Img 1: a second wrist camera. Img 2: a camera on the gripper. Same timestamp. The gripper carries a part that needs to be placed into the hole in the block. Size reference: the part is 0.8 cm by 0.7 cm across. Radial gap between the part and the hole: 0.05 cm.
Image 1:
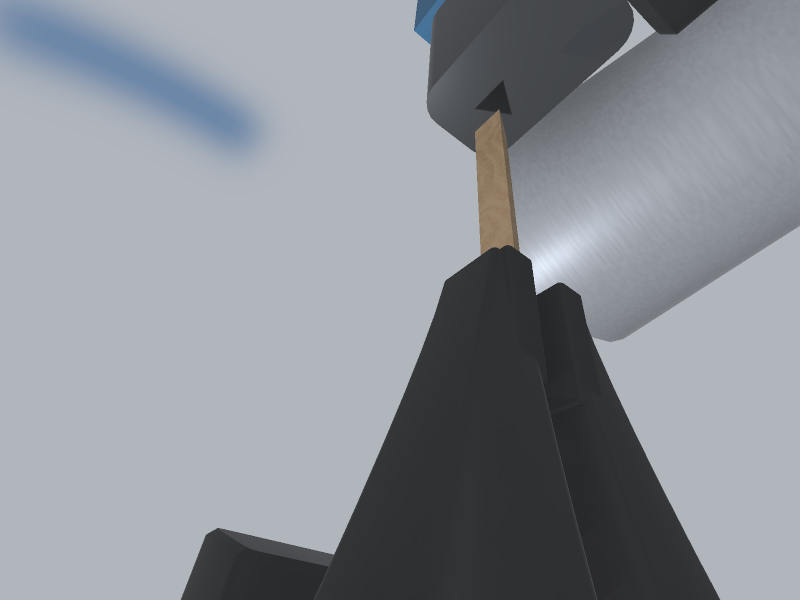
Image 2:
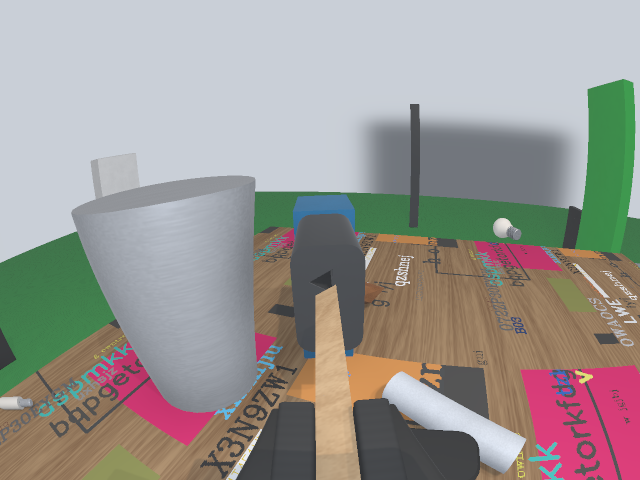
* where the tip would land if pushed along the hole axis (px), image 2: [327, 279]
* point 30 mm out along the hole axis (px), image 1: [504, 171]
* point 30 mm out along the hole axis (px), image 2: [327, 328]
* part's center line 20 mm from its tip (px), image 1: [497, 176]
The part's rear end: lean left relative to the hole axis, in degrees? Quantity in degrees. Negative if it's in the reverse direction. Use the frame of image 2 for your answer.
0
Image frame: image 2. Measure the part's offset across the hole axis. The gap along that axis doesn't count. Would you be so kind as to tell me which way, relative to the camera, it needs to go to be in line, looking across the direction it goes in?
Away from the camera
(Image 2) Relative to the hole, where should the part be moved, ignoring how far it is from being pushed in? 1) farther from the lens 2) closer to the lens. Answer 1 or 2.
1
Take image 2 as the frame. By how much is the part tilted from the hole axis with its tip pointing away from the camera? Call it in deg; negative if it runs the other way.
0
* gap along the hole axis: 11.9 mm
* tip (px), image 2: [329, 295]
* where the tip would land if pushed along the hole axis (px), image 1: [491, 101]
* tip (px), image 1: [493, 126]
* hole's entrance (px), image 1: [496, 101]
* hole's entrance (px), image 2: [324, 281]
